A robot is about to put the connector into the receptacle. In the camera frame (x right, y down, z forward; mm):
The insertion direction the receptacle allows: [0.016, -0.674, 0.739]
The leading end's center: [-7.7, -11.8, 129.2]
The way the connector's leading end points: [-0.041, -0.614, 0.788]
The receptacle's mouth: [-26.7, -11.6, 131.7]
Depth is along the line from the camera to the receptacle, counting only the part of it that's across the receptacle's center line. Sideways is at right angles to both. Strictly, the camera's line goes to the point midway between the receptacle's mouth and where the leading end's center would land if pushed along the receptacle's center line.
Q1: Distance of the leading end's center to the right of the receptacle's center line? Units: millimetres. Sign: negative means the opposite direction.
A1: 18.1
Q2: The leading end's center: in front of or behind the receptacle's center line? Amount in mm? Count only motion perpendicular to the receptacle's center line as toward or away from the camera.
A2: in front, 6.2 mm
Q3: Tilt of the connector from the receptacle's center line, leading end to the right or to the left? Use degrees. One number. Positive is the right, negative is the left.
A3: -2
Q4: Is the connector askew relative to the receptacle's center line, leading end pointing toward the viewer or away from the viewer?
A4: away
